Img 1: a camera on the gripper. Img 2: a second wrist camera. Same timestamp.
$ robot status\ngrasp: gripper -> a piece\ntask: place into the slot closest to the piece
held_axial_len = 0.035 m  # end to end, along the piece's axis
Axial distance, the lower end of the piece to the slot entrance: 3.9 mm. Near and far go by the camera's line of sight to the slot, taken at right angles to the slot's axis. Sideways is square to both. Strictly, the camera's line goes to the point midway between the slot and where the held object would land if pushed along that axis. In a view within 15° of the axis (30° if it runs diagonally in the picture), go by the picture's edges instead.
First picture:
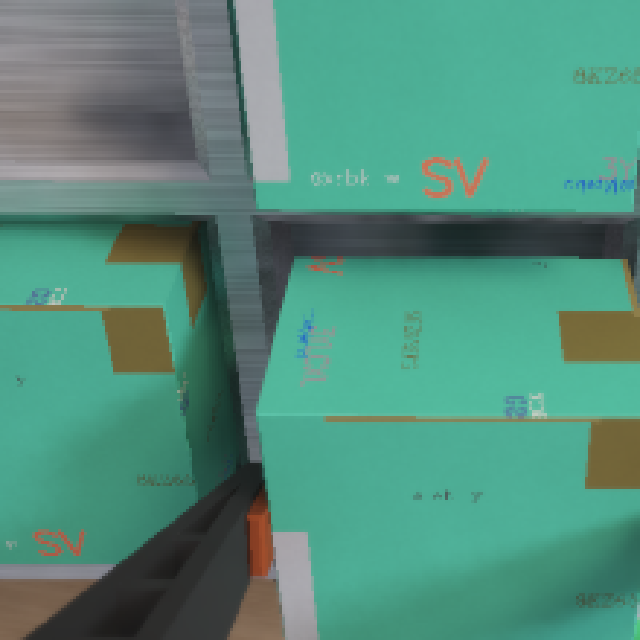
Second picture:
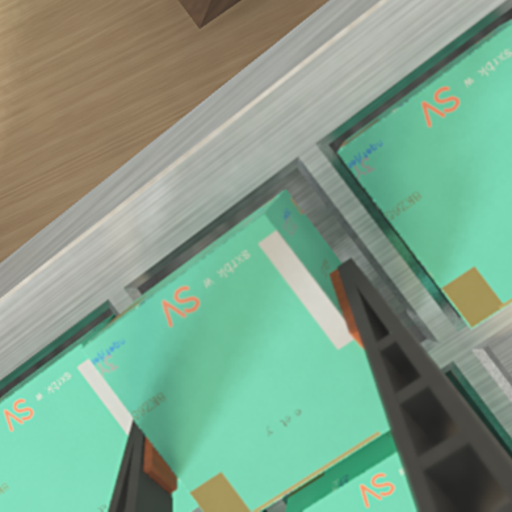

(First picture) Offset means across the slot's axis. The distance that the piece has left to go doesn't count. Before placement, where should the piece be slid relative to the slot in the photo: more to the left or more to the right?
It should be slid more to the left.

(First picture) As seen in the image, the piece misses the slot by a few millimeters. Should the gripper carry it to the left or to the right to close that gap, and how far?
To the left, 2 mm

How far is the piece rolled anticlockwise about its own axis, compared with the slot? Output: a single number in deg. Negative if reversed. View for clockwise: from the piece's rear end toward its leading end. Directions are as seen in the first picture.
0

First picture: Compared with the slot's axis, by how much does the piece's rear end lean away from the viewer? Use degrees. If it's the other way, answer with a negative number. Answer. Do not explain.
0
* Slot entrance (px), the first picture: (447, 377)
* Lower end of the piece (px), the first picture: (460, 393)
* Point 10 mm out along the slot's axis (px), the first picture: (446, 419)
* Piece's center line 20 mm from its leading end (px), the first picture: (460, 484)
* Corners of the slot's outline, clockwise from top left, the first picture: (267, 228), (625, 230), (598, 503), (297, 502)
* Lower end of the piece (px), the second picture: (267, 324)
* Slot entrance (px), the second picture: (276, 314)
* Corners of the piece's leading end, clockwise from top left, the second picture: (134, 301), (285, 188), (407, 349), (249, 453)
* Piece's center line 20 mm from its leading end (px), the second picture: (253, 353)
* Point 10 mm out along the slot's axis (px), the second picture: (270, 327)
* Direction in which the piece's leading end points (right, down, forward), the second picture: [0.20, -0.13, 0.97]
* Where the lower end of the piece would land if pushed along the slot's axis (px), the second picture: (269, 319)
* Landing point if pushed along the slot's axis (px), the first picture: (460, 377)
